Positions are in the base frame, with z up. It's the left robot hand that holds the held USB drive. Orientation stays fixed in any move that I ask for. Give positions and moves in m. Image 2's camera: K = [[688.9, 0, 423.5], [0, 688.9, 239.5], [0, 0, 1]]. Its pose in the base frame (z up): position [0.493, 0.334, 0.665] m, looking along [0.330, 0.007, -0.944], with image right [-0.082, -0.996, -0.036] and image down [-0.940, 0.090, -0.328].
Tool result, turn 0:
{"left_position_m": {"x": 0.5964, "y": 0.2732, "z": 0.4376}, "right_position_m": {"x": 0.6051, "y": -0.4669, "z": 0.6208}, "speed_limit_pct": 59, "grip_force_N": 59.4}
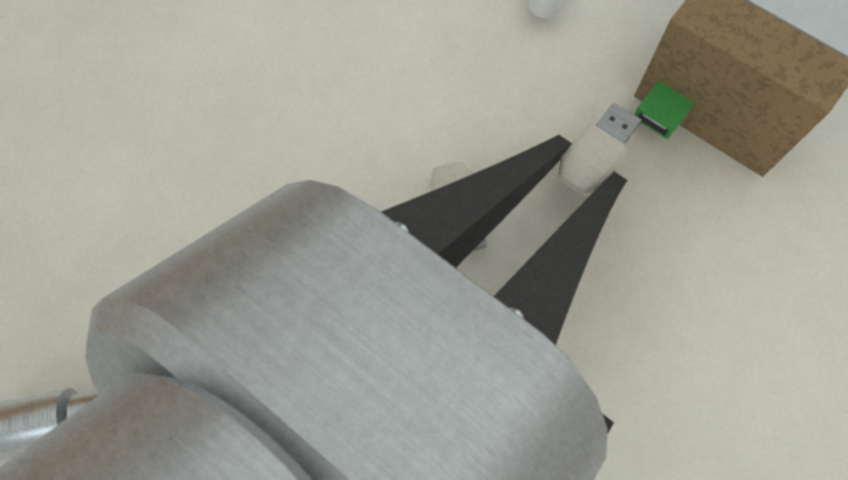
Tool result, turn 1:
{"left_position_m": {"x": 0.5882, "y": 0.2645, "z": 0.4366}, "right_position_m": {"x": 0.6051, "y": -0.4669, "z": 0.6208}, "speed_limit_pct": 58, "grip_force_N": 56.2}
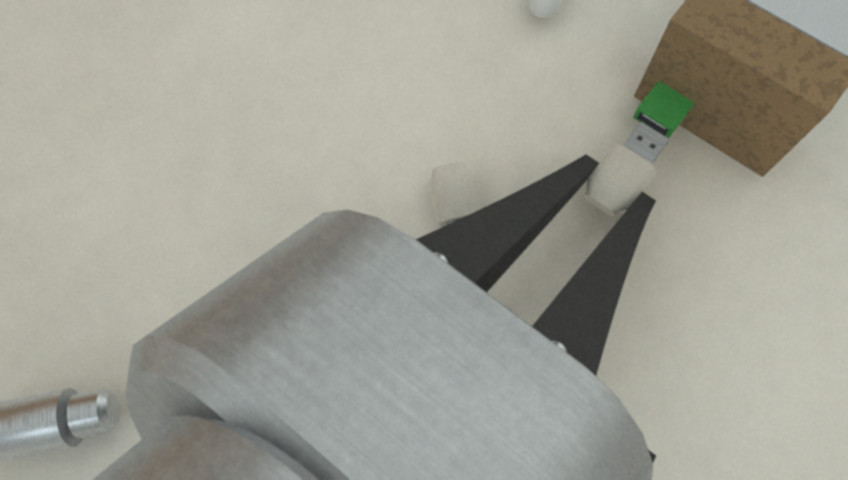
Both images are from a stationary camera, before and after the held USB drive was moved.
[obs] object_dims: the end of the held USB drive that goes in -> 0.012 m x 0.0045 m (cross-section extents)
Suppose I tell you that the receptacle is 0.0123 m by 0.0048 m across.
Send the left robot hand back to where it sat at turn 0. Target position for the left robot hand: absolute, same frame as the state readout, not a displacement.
{"x": 0.5964, "y": 0.2732, "z": 0.4376}
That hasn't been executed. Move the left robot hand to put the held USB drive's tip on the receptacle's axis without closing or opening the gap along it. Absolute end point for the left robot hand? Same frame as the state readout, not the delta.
{"x": 0.5900, "y": 0.2664, "z": 0.4326}
